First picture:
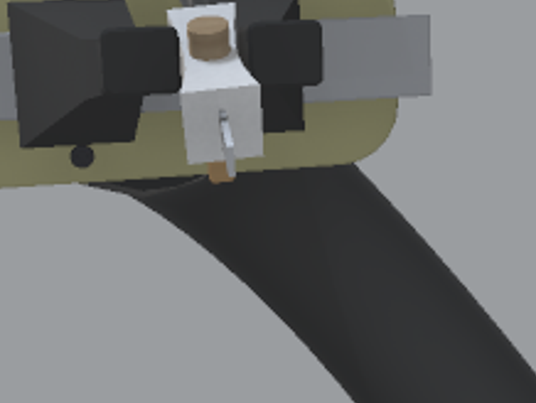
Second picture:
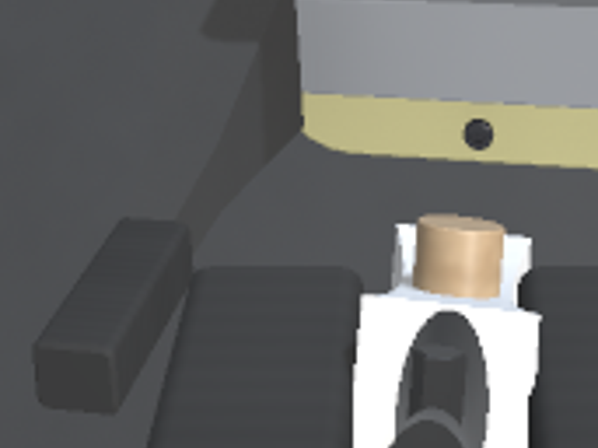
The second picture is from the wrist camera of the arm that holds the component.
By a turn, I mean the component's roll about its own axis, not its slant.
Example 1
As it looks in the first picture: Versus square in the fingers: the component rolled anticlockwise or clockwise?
Anticlockwise
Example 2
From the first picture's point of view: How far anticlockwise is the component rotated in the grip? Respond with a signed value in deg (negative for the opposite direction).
5
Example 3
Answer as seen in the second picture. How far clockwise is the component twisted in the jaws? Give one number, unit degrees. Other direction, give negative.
5
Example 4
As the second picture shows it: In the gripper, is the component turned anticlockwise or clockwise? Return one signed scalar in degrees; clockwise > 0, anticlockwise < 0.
5
